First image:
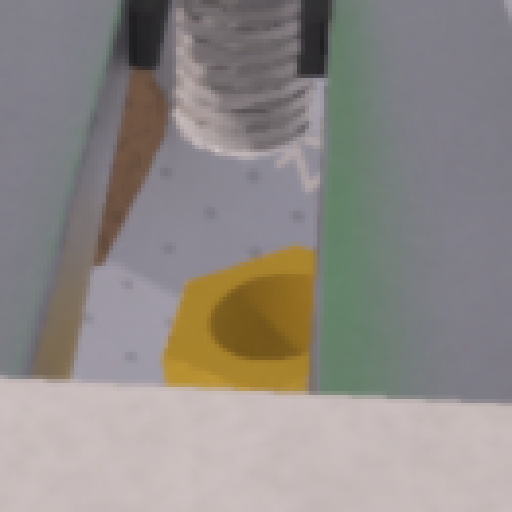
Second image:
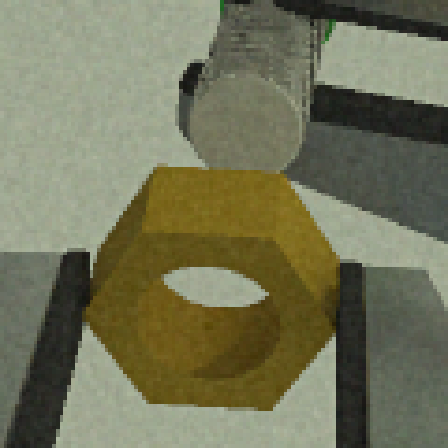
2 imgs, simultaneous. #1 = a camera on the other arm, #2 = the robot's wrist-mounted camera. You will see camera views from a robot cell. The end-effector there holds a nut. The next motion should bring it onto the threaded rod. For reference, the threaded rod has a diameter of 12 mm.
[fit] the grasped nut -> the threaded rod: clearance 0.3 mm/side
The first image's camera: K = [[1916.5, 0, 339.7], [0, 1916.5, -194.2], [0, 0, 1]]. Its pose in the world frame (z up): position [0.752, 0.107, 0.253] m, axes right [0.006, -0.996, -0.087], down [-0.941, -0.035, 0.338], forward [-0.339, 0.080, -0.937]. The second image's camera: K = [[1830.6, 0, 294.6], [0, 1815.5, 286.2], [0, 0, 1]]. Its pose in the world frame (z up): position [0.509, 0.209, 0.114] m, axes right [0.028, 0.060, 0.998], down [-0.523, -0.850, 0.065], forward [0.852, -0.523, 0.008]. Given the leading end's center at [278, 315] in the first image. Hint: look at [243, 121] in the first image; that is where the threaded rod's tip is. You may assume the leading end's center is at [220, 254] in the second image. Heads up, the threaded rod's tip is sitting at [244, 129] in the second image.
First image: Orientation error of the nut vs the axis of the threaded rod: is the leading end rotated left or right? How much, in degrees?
9° left
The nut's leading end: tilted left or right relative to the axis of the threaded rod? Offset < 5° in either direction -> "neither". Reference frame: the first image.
Left
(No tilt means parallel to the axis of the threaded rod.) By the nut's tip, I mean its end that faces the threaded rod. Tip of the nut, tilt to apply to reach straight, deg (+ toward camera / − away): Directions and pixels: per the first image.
2°
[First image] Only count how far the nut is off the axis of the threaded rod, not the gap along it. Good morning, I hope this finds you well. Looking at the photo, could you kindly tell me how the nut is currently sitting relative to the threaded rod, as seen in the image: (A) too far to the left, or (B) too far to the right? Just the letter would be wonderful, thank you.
B
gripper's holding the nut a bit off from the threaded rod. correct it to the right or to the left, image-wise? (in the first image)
to the left
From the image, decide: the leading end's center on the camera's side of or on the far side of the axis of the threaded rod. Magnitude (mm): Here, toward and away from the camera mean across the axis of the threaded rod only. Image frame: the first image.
1 mm to the camera's side
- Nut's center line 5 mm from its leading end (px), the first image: [285, 361]
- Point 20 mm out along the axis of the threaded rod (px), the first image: [237, 311]
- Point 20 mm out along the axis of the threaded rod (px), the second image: [220, 218]
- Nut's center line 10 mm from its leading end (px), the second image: [208, 322]
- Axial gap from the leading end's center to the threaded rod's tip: 20 mm
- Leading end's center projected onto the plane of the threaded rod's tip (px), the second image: [244, 164]
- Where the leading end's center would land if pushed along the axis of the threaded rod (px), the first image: [287, 126]
